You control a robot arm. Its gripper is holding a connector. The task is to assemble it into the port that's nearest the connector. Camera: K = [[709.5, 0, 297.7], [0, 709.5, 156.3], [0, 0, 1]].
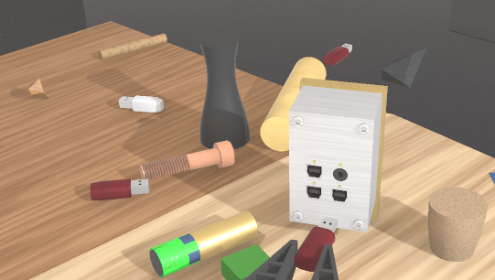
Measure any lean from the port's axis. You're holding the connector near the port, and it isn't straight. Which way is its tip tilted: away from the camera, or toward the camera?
toward
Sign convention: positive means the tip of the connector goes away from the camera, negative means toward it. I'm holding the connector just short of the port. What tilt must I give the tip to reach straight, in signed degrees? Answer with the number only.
3
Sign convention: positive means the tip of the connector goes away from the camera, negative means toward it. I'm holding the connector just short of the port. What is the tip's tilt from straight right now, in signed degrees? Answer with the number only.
-3
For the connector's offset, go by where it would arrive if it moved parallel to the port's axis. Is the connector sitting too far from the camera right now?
Yes
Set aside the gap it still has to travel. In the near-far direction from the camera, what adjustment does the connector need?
Move it nearer the camera.
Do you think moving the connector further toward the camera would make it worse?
No
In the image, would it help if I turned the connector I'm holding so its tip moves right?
No
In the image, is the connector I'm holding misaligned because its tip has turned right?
Yes
